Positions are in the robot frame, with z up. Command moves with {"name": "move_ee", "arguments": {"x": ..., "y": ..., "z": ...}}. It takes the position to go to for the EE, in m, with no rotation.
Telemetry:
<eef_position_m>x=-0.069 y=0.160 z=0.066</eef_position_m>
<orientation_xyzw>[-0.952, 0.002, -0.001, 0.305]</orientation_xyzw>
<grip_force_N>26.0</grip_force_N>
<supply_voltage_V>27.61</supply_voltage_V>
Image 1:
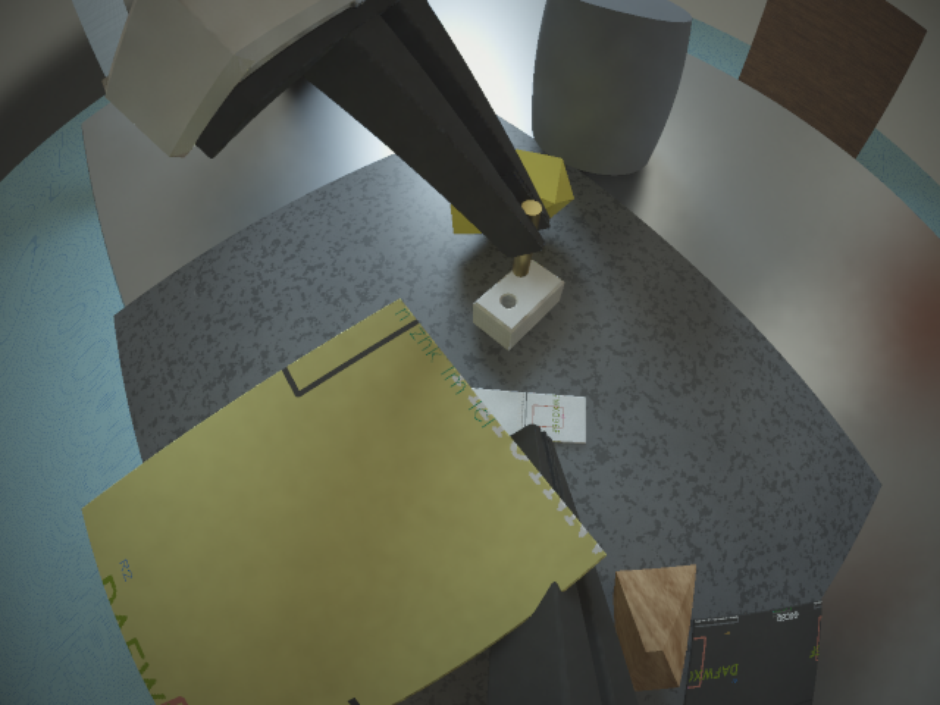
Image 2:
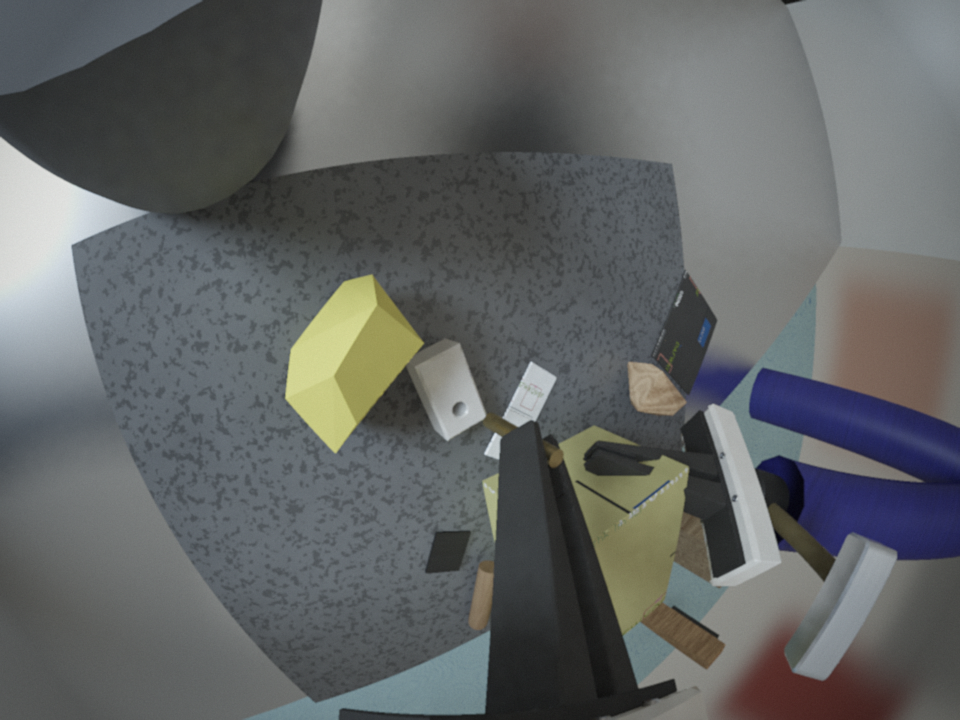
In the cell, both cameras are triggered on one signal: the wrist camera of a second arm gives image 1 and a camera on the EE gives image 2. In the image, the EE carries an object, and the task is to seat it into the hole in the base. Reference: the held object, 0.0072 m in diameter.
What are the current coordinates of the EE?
x=-0.069 y=0.160 z=0.066
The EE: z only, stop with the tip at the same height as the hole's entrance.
{"name": "move_ee", "arguments": {"x": -0.069, "y": 0.160, "z": 0.041}}
